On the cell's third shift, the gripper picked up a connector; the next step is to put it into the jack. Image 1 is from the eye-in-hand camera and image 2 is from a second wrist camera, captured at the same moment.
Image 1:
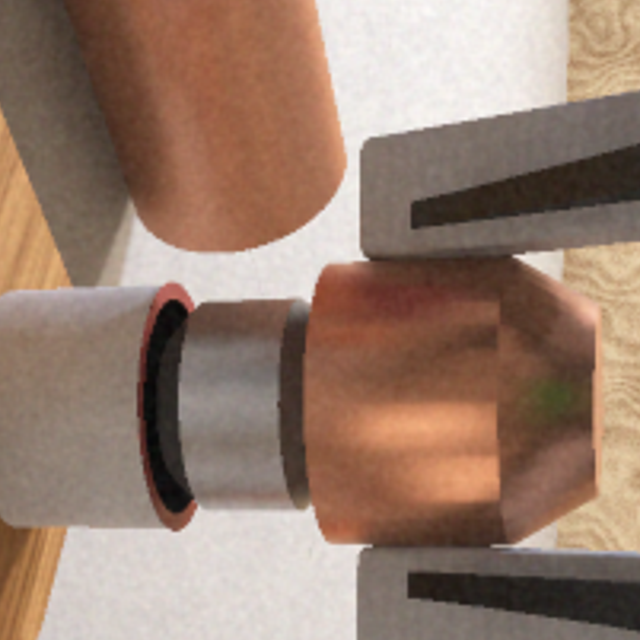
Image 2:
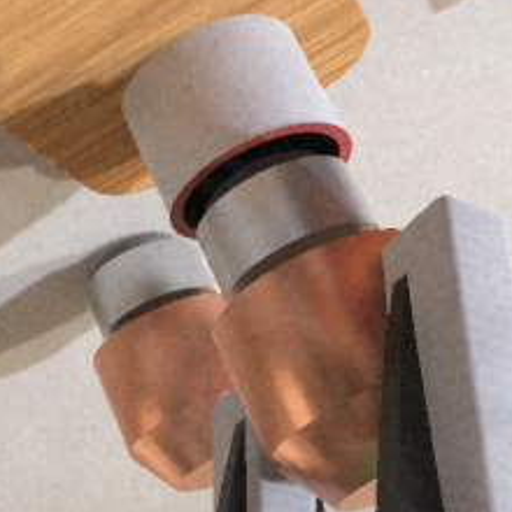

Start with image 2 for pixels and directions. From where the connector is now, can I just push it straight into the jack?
Yes. It's lined up and straight, so push it straight in.
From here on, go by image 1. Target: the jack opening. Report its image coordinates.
(176, 407)
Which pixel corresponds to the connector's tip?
(178, 407)
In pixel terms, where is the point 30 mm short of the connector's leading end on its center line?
(522, 401)
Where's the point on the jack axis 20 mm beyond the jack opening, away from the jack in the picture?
(400, 403)
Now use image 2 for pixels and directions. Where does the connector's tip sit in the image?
(263, 185)
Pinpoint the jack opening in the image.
(261, 184)
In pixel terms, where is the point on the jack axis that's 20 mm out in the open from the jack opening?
(337, 339)
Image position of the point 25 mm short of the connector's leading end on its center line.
(360, 381)
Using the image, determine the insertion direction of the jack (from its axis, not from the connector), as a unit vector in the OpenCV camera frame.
[-0.39, -0.85, 0.35]
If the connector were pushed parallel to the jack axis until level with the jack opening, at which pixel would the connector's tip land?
(262, 184)
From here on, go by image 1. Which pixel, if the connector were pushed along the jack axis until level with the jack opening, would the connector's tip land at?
(177, 407)
